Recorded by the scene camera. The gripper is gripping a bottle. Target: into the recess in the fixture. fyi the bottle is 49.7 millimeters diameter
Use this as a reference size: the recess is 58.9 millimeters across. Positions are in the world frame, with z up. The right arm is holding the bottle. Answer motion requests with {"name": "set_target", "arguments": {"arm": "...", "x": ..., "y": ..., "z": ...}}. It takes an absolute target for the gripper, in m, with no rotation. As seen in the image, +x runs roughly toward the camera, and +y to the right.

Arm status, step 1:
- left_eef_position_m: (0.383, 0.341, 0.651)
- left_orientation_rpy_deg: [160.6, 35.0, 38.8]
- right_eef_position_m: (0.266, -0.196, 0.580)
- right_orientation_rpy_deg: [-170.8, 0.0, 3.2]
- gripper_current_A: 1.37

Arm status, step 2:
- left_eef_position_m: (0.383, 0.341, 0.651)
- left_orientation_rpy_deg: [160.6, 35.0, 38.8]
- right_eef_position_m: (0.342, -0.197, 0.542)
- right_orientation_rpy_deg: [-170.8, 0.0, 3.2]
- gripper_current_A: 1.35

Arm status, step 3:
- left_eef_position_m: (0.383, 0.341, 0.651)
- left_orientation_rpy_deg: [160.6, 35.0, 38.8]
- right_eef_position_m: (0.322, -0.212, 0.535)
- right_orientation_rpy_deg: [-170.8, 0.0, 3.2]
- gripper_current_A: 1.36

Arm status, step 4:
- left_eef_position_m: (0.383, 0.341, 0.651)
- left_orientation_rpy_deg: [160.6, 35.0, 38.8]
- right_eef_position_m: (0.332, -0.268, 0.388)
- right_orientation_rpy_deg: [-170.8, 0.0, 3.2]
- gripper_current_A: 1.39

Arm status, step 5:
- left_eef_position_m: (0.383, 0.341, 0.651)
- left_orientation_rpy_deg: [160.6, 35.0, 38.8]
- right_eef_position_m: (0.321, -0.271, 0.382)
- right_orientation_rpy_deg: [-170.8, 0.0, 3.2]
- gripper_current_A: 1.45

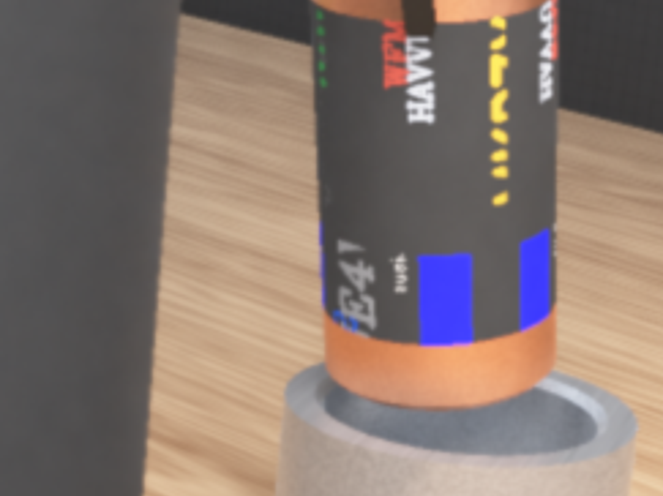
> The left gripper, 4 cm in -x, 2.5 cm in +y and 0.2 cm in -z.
{"name": "set_target", "arguments": {"arm": "left", "x": 0.343, "y": 0.366, "z": 0.649}}
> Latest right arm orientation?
[-170.8, 0.0, 3.2]
